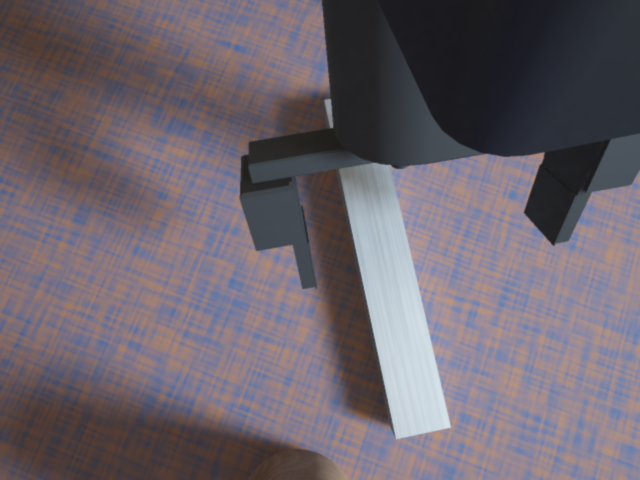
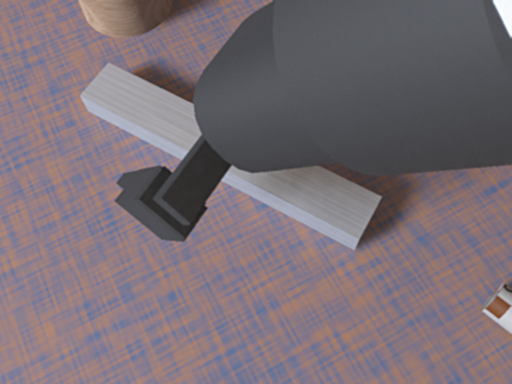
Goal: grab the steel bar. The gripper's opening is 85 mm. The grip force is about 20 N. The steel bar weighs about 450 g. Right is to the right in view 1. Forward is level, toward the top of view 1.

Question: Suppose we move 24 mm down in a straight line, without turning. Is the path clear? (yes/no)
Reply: yes
